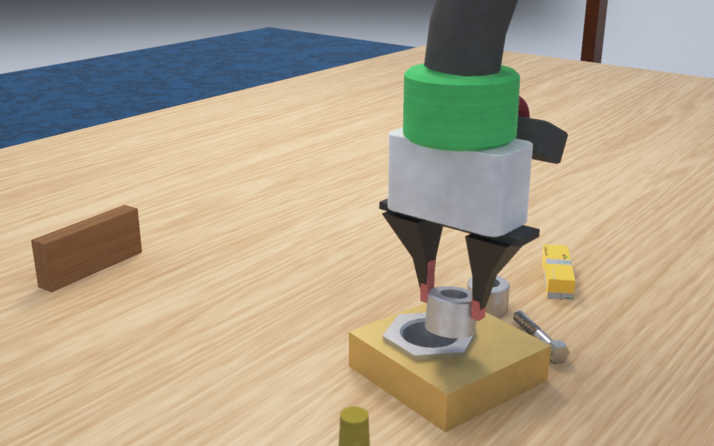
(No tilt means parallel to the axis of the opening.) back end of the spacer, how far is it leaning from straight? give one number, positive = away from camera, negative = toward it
+8°

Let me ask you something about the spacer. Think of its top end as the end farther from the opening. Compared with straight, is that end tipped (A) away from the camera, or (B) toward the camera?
A

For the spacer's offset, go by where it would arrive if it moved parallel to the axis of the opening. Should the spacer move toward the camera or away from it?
away

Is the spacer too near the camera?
Yes

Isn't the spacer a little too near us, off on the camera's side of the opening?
Yes

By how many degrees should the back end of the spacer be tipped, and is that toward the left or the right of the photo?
4°, toward the left.

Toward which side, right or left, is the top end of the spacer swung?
right

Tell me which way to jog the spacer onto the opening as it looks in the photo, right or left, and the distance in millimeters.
Left, 14.2 millimeters

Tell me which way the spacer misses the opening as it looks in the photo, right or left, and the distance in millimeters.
Right, 14.2 millimeters

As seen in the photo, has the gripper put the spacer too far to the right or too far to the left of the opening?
It has put it too far to the right.
